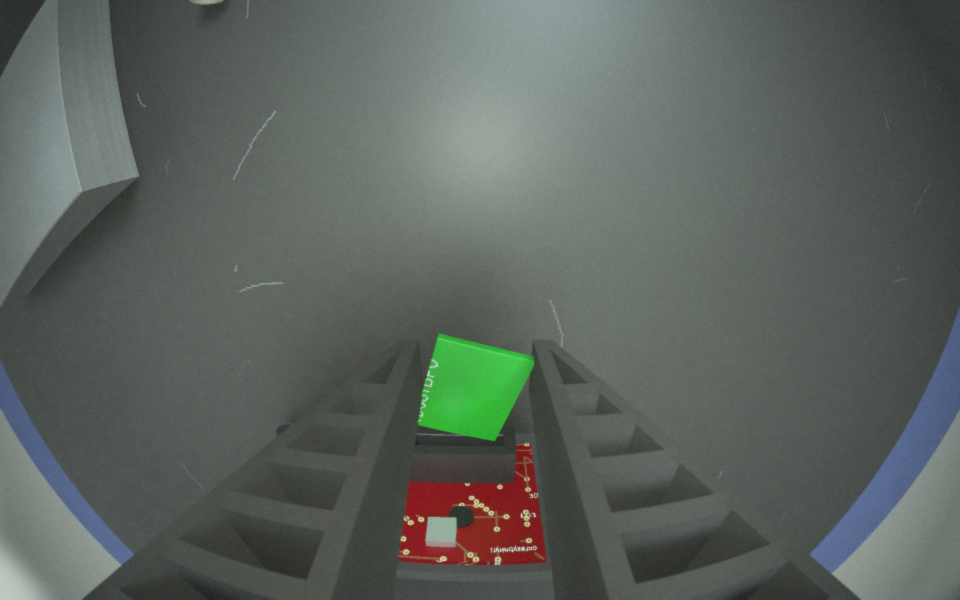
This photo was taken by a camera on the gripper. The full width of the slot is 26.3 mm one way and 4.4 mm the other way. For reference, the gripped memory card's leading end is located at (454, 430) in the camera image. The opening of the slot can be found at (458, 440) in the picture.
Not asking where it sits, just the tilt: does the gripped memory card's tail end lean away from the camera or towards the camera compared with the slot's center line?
Towards
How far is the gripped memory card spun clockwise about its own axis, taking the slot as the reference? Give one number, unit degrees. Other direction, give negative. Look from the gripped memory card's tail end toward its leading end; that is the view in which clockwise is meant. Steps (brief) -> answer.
Across its leading end, its midline runs from (414, 421) to (494, 438)
Matched to the slot, that would run from (414, 421) to (494, 438)
So it's rolled about 0°
=> 0
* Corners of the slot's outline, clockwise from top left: (416, 434), (502, 435), (503, 445), (414, 444)
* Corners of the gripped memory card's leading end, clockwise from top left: (414, 418), (494, 435), (494, 441), (413, 424)
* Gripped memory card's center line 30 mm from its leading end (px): (485, 354)
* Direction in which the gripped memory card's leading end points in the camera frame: [-0.28, 0.82, 0.49]
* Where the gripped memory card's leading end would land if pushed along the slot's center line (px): (455, 442)
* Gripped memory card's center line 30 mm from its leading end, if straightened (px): (450, 341)
